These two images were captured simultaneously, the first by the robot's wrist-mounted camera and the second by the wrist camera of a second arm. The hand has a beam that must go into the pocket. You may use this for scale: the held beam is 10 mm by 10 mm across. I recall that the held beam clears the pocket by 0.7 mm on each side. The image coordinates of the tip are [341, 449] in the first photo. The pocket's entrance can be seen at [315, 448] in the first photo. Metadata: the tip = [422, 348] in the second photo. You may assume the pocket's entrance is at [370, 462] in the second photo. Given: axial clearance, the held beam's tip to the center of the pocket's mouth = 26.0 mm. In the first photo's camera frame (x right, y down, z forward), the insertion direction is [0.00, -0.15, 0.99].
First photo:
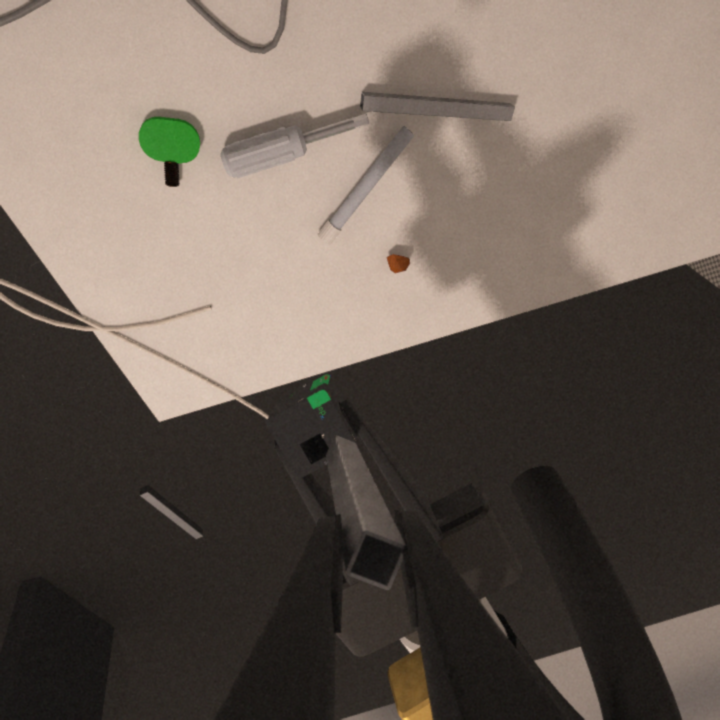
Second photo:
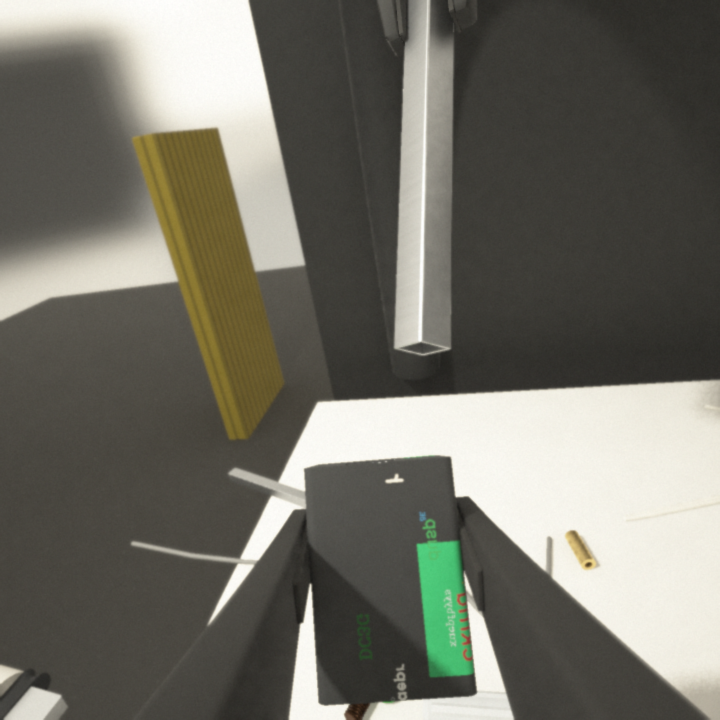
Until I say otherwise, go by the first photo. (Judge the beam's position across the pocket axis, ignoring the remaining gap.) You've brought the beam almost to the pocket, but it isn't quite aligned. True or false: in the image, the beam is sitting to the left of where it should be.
False
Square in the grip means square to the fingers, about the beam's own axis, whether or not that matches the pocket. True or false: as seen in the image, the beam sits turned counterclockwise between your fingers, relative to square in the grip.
False
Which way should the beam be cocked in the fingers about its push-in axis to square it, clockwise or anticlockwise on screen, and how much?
anticlockwise, 27°
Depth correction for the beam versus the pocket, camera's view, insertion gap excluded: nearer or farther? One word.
farther
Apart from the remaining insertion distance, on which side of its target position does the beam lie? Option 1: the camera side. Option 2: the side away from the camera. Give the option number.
1
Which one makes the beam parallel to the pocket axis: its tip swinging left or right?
Right
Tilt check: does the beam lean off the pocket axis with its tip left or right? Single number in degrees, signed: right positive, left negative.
-4
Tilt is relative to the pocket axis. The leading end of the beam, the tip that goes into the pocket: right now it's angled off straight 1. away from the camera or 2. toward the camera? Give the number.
1
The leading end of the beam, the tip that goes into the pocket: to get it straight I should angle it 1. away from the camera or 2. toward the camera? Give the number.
2
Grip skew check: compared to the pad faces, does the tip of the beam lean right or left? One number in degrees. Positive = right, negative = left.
-5
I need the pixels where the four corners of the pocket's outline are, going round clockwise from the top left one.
[299, 444], [320, 433], [332, 453], [311, 464]
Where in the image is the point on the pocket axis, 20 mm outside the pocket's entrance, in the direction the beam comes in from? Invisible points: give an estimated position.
[312, 463]
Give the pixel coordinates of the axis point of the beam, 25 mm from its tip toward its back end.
[345, 463]
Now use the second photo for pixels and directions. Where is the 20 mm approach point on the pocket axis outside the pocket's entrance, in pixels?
[363, 377]
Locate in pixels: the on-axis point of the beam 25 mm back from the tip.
[424, 252]
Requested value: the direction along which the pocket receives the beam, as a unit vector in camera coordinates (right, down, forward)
[0.08, 0.98, -0.17]
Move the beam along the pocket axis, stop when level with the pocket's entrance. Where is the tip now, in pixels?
[433, 456]
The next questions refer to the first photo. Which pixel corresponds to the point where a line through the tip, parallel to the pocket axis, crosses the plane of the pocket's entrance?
[342, 432]
